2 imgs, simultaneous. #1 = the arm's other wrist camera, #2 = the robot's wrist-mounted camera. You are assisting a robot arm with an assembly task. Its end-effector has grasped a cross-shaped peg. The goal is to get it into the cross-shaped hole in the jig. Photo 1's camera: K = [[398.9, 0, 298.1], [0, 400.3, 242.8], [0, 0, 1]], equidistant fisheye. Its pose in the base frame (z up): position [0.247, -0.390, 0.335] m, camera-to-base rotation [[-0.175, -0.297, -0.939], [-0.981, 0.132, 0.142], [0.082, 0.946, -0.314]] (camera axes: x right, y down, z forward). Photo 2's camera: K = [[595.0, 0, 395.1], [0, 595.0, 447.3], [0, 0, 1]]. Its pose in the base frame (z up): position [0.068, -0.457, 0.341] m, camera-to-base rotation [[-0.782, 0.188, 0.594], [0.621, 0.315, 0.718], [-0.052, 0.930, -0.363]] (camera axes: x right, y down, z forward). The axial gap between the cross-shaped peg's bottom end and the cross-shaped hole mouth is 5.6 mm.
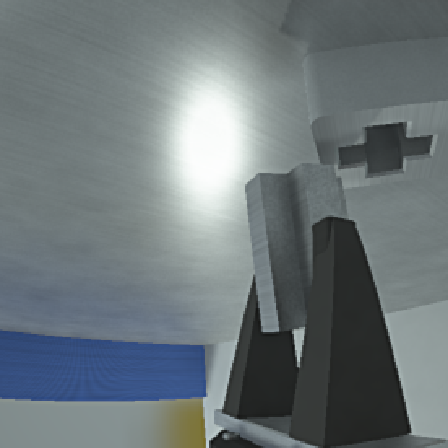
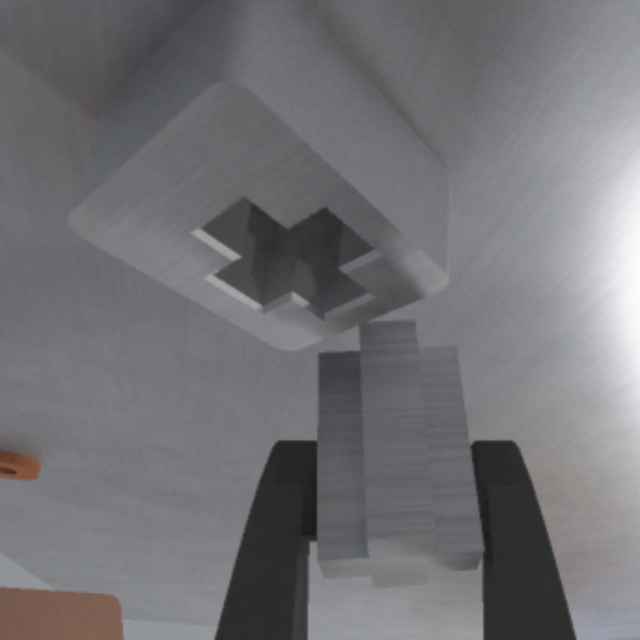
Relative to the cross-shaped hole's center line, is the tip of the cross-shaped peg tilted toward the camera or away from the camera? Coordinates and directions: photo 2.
away

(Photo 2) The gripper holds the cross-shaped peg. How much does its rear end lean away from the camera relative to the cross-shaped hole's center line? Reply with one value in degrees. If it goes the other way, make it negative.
-8

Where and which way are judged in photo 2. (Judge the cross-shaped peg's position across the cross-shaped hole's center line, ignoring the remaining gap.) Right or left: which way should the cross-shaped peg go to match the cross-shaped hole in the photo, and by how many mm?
Left, 21 mm

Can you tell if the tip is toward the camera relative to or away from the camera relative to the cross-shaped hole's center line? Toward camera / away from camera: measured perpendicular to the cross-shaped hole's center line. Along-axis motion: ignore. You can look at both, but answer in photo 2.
away

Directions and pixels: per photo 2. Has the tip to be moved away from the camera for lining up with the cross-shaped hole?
no

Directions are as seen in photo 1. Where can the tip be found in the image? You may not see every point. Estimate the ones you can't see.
(294, 180)

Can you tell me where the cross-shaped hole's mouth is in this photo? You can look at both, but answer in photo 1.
(386, 152)

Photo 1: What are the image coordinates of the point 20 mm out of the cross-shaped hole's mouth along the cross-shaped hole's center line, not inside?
(398, 212)

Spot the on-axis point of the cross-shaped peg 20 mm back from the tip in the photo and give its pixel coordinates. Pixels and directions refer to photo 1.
(303, 245)

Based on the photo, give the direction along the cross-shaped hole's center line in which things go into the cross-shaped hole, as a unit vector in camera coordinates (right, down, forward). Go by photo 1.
[-0.08, -0.95, 0.31]

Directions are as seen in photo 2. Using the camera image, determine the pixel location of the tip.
(387, 365)

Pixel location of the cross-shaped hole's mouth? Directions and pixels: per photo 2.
(289, 267)

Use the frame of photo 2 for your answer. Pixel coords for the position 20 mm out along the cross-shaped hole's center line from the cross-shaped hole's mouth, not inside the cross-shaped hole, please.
(275, 366)

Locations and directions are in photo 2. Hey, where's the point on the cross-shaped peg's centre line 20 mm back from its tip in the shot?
(393, 448)

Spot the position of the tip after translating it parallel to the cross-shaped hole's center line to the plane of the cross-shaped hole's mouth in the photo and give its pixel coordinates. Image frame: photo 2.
(389, 341)

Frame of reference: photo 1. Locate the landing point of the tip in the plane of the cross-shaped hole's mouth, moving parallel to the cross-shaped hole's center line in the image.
(292, 164)

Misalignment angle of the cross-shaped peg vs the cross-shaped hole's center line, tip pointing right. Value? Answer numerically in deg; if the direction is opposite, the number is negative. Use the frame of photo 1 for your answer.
-2

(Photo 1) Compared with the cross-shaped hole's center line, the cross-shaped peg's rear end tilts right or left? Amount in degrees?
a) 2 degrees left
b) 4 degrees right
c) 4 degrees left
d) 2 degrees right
d
